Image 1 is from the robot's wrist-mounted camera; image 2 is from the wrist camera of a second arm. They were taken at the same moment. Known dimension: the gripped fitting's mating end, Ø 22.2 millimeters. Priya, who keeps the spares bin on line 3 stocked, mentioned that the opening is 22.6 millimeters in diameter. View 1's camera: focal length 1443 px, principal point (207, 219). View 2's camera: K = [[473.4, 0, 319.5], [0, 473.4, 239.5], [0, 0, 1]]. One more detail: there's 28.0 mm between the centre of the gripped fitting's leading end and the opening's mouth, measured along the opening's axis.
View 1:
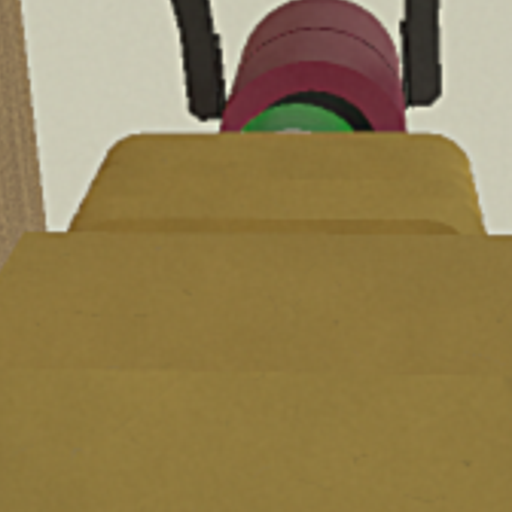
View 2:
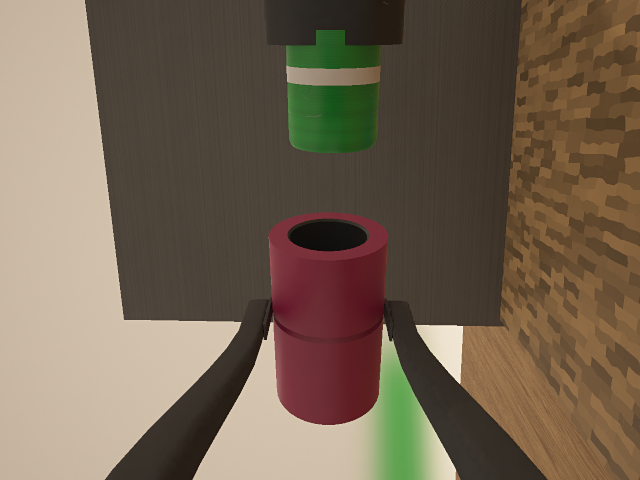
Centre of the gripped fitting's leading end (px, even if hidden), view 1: (297, 169)
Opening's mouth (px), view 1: (312, 155)
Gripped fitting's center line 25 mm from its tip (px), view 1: (290, 224)
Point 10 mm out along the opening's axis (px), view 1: (310, 172)
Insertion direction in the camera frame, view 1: [0.10, -0.35, 0.93]
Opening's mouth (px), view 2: (328, 233)
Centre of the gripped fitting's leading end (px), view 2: (332, 143)
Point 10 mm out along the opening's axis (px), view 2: (328, 201)
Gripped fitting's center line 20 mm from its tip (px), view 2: (333, 59)
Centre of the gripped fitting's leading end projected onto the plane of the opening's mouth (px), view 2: (332, 243)
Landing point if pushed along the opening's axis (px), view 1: (303, 119)

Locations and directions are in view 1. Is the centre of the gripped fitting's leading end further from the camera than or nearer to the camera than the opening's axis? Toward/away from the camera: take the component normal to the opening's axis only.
Nearer

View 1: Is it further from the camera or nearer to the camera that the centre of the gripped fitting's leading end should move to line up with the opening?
Further

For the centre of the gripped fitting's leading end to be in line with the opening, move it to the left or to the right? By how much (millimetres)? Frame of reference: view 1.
2.2 mm right

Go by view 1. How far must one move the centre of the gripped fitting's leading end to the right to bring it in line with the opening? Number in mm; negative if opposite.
2.2

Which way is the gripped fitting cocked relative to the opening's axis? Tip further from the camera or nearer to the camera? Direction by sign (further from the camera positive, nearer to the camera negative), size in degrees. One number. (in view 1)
0

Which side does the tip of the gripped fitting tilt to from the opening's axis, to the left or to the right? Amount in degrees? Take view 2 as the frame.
0 deg
